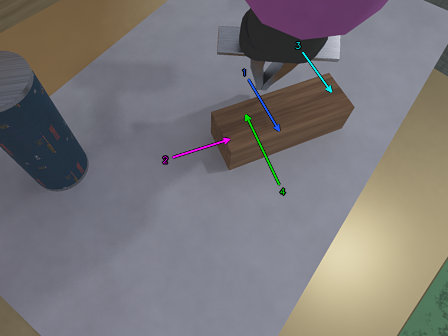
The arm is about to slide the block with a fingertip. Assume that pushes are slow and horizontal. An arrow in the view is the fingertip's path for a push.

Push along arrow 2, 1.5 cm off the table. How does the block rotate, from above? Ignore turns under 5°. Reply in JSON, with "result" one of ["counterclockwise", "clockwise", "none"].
{"result": "none"}
